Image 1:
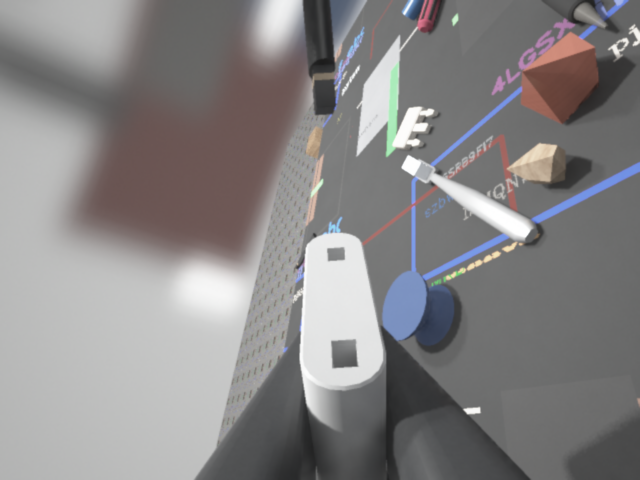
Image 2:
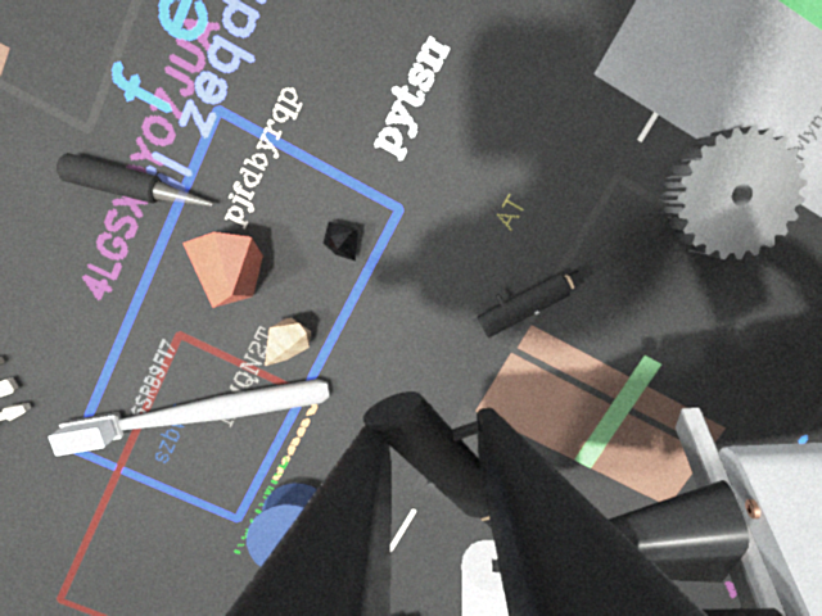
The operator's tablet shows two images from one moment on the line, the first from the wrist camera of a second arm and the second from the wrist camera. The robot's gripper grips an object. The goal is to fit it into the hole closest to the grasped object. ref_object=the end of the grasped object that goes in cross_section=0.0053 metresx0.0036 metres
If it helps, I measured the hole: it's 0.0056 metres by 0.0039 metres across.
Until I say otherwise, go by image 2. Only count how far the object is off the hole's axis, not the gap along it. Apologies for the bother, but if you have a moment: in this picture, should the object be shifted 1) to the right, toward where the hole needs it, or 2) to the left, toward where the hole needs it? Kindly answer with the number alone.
1
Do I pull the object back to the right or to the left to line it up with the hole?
right
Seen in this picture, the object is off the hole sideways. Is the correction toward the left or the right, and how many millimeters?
Toward the right, 2 mm
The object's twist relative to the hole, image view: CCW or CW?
CCW
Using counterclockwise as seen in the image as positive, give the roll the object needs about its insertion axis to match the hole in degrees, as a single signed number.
-6
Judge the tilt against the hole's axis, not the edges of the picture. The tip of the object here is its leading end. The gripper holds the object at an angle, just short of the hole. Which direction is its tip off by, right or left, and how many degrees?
Right, 24 degrees
